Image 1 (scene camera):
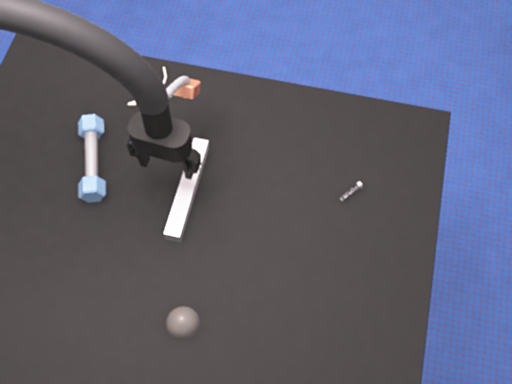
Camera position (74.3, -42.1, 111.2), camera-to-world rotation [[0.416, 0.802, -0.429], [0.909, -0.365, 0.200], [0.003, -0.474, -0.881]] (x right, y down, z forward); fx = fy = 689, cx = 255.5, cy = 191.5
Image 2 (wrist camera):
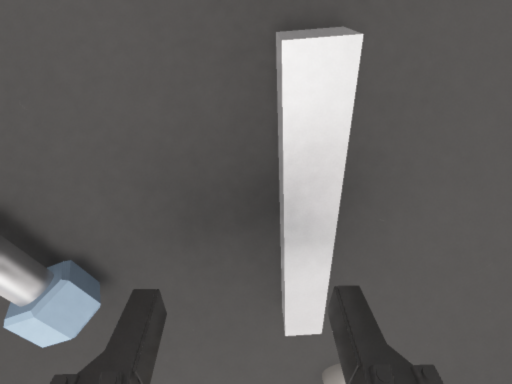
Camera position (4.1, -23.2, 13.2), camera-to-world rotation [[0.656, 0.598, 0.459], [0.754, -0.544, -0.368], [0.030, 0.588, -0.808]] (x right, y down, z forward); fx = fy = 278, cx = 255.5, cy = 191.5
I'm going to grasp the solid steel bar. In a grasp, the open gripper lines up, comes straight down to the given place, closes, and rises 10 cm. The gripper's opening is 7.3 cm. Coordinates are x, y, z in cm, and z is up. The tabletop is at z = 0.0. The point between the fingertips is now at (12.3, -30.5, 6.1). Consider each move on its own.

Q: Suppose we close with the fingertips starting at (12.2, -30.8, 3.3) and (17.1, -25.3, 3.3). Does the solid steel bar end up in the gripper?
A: No.

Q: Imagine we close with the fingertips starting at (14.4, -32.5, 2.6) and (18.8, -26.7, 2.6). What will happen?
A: The fingers miss it, and close on air.

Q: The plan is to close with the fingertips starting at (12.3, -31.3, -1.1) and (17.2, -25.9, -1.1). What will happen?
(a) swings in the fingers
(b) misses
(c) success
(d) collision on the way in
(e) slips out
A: d
